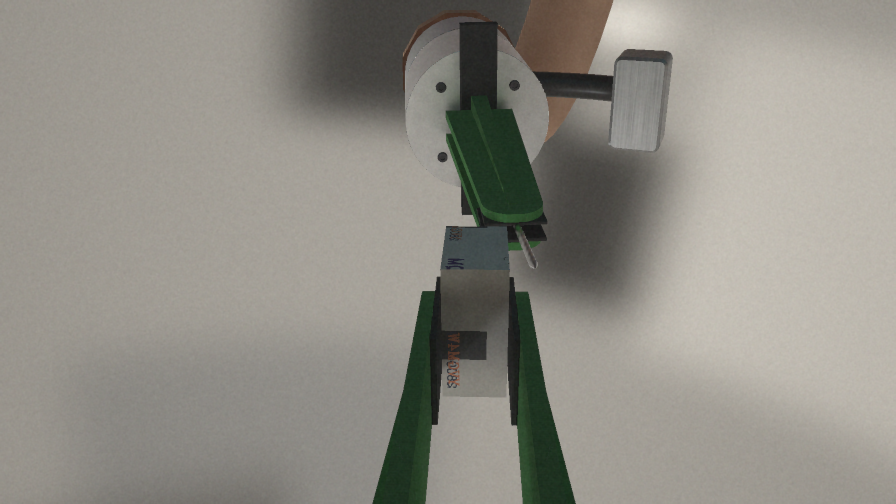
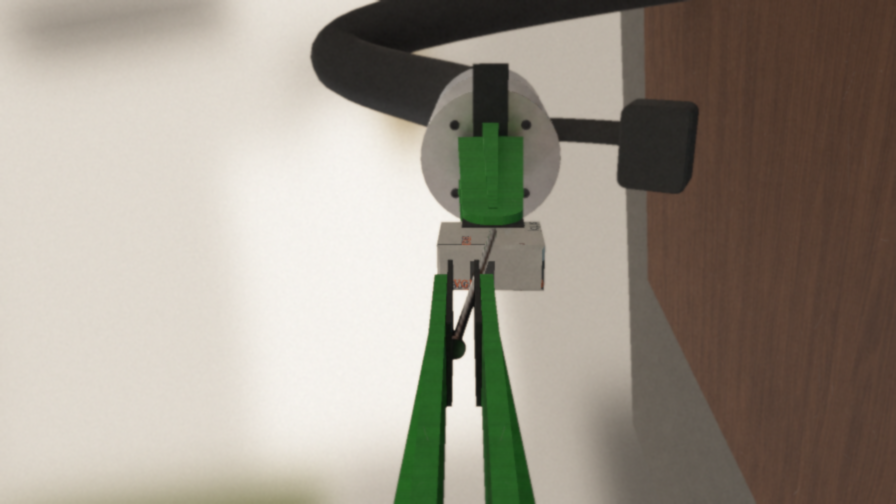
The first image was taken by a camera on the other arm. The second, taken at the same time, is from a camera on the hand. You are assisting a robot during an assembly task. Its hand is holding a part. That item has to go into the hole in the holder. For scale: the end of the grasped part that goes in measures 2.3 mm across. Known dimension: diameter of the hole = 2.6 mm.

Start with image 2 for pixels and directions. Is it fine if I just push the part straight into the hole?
No. Tilt the part's back end 8° right and 4° closer to the camera, pivoting on its leading end. Move the part 5.4 mm left and 16.9 mm farther from the camera. Then guide it straight in.
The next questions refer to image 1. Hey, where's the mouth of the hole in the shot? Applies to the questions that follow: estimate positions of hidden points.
[469, 299]
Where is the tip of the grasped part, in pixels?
[535, 268]
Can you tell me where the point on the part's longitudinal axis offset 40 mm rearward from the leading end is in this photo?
[518, 229]
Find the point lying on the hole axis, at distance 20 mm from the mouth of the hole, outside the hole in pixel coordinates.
[471, 265]
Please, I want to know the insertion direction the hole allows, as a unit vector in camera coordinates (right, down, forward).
[-0.04, 0.41, -0.91]
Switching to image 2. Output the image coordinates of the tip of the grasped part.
[494, 228]
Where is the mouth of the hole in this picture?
[476, 274]
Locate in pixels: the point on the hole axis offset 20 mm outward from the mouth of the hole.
[475, 301]
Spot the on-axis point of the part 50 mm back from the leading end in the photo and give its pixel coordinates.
[466, 312]
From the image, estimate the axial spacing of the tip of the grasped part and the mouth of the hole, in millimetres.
7.2 mm
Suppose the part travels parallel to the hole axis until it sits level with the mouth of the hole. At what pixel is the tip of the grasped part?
[494, 220]
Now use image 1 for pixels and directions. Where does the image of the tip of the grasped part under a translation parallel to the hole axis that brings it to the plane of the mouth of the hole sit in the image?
[537, 281]
